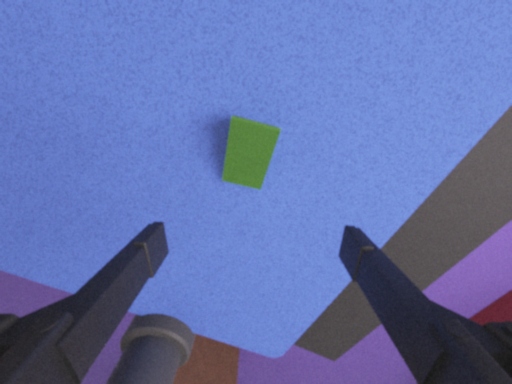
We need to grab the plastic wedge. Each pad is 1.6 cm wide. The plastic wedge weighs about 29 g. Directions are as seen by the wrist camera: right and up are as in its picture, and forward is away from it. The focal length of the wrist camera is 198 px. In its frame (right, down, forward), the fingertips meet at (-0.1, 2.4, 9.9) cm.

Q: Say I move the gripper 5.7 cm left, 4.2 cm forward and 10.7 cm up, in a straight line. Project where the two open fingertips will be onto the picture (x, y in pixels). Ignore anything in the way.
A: (113, 74) and (235, 76)

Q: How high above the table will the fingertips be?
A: 1.7 cm

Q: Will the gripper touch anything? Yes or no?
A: No
